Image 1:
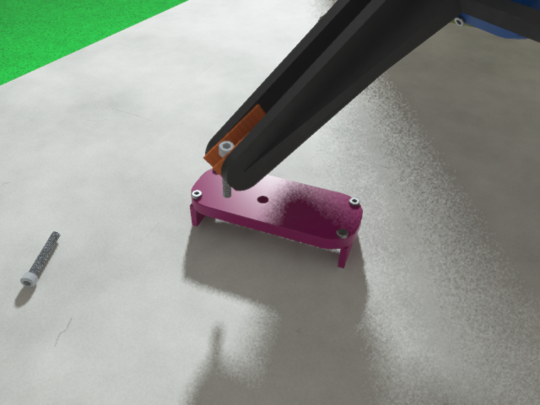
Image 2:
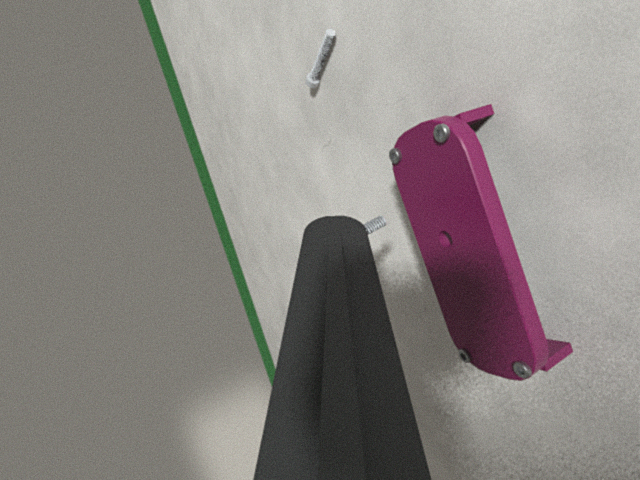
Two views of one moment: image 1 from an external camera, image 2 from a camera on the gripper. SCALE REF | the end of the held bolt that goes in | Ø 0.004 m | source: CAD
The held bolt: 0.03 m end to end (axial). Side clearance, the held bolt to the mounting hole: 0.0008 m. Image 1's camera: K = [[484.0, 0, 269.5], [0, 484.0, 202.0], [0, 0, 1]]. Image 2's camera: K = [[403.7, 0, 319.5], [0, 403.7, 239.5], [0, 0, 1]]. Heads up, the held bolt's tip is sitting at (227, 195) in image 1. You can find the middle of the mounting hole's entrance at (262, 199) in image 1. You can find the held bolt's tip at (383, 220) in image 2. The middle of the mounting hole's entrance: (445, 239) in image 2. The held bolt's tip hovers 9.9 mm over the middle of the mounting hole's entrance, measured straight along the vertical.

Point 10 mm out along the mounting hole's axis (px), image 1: (263, 182)
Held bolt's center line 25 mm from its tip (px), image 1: (226, 154)
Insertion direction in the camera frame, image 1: [-0.01, 0.76, 0.65]
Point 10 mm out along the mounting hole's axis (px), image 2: (420, 250)
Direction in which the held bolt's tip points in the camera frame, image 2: [0.86, -0.44, 0.25]
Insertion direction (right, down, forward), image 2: [0.85, -0.34, 0.40]
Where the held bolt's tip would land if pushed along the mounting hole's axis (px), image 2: (406, 210)
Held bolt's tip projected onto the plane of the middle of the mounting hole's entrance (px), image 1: (228, 211)
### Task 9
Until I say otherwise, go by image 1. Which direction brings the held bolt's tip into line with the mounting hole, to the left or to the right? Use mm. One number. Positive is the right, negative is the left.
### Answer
16.0
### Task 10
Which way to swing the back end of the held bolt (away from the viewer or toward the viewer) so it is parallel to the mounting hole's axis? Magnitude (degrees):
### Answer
Away, 10°
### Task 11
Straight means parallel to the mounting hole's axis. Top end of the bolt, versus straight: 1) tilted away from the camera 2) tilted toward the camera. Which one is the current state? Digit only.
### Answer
2
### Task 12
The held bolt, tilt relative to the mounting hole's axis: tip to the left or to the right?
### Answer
Left
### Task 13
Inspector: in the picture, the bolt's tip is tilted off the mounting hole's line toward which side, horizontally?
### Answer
Left
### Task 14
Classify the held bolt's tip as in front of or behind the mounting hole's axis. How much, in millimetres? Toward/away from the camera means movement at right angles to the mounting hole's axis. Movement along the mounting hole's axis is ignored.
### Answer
In front, 7.9 mm
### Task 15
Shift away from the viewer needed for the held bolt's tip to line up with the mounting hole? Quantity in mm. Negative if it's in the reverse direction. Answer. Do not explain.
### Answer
7.9
